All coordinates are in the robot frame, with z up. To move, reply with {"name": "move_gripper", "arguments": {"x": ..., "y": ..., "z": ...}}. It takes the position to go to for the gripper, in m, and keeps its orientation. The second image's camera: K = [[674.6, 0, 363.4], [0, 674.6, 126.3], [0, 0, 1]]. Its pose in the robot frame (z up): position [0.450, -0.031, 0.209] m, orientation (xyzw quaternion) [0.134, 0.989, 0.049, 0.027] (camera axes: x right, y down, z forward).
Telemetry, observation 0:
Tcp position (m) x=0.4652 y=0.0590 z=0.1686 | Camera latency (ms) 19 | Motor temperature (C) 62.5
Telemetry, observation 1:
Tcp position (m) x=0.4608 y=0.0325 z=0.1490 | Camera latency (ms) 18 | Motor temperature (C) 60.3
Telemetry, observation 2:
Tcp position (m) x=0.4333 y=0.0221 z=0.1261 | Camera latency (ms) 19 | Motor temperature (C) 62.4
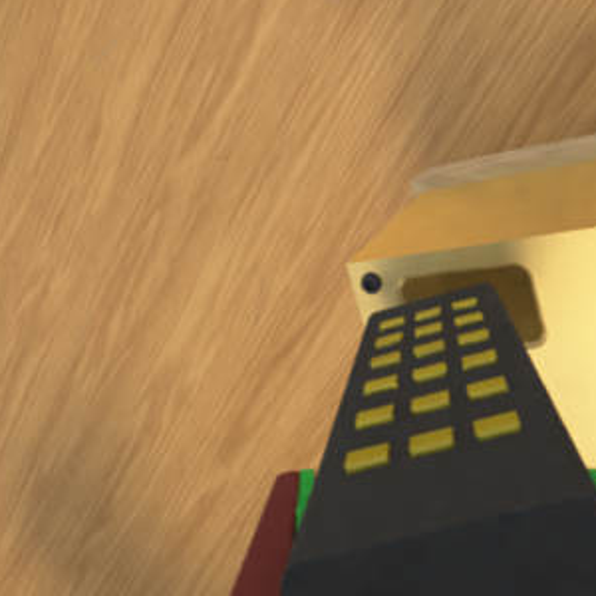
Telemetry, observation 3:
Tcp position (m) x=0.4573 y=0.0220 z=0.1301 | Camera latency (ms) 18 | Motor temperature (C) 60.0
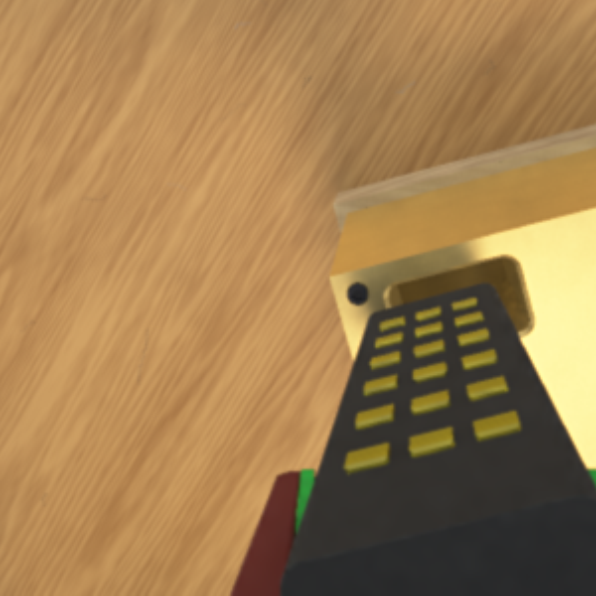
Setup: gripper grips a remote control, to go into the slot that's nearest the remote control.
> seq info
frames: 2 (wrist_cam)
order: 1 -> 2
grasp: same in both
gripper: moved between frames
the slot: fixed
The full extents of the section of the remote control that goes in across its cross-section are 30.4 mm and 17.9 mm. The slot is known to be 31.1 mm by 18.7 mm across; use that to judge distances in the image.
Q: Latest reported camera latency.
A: 18 ms
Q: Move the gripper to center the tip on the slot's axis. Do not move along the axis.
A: {"name": "move_gripper", "arguments": {"x": 0.4514, "y": 0.0198, "z": 0.1301}}
